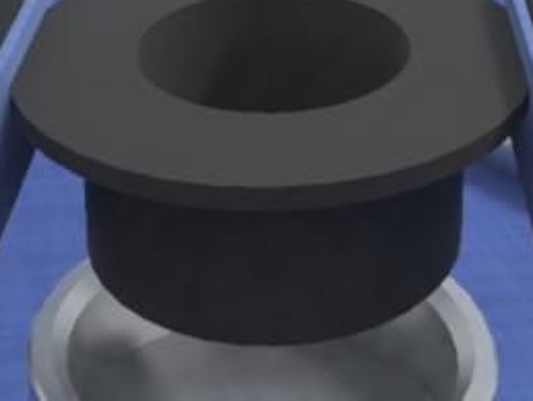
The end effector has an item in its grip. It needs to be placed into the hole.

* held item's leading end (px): x=275, y=225
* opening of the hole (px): x=265, y=331
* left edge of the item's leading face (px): x=90, y=226
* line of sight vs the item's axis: 57°
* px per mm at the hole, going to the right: 10.6
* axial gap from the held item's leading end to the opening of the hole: 11.0 mm
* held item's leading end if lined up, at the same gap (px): x=271, y=226
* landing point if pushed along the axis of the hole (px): x=269, y=331

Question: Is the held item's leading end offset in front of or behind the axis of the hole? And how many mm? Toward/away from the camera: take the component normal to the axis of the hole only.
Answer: behind, 0.1 mm

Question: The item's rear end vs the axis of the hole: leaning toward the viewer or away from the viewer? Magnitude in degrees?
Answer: toward, 3°

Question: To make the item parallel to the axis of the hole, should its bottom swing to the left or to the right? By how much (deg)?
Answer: left, 4°

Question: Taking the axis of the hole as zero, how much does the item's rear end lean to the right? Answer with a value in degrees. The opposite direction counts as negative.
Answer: -4
